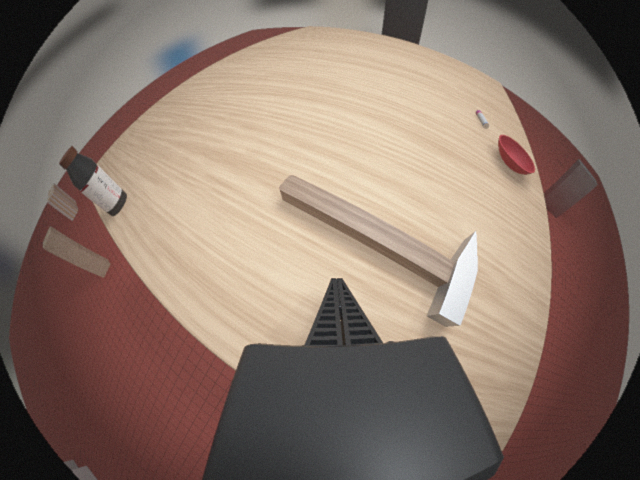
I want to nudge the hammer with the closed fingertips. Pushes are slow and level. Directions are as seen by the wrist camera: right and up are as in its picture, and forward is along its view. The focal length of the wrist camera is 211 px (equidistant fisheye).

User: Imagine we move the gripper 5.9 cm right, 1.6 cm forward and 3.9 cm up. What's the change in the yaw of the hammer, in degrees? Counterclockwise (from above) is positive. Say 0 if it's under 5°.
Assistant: -21

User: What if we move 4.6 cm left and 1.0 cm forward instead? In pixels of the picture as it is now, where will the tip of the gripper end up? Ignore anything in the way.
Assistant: (280, 281)

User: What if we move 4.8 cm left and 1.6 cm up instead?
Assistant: (274, 263)
